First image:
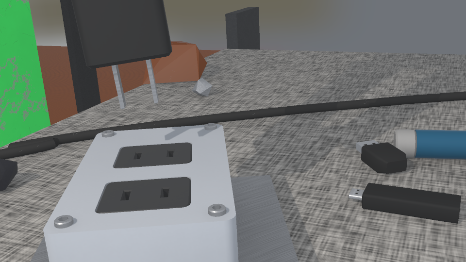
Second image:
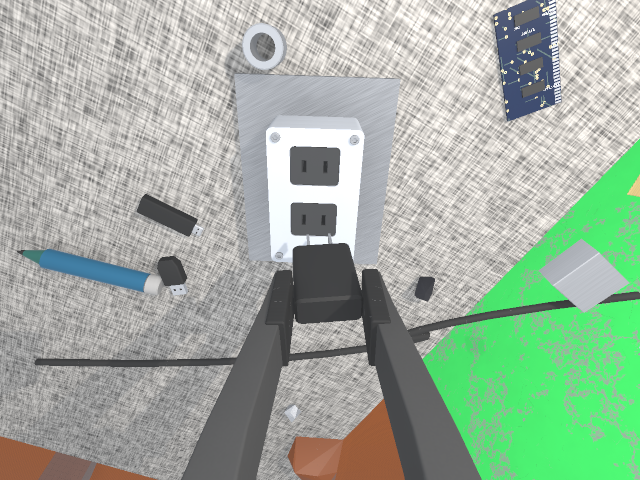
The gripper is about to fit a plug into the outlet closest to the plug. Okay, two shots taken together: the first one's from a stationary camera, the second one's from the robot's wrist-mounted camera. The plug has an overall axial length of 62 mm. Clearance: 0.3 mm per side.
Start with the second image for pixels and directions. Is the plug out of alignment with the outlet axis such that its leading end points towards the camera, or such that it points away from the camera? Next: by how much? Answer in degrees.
towards, 3°
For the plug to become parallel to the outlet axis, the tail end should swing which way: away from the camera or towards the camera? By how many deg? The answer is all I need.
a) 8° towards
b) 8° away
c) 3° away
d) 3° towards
d
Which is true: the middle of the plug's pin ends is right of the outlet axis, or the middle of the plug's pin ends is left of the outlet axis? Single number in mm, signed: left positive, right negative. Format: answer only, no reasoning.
-4
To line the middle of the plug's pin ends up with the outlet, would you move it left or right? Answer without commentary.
left
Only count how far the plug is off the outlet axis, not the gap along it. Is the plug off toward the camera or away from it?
away
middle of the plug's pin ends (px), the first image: [140, 104]
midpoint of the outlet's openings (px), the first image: [154, 154]
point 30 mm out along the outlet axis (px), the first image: [146, 79]
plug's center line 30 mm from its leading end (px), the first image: [124, 26]
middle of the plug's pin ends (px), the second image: [318, 238]
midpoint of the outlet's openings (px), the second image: [313, 220]
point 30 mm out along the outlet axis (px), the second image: [312, 243]
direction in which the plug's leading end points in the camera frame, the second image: [-0.08, -0.54, 0.84]
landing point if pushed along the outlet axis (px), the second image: [319, 223]
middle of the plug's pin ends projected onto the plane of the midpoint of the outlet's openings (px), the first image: [145, 153]
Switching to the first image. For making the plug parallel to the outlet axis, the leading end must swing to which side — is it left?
yes
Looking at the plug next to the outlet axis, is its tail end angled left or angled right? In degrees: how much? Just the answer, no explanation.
left, 5°
